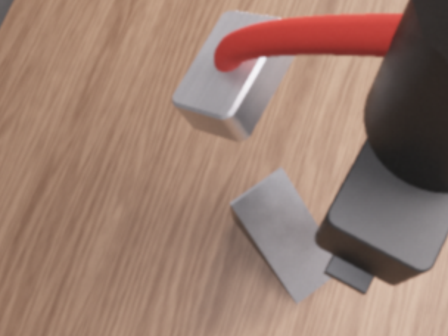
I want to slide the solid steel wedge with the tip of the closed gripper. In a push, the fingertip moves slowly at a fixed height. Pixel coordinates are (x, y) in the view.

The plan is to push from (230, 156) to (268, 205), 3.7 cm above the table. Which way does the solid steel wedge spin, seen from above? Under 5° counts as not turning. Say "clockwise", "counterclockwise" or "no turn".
no turn

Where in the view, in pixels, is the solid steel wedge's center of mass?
(278, 226)

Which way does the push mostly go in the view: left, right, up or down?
down
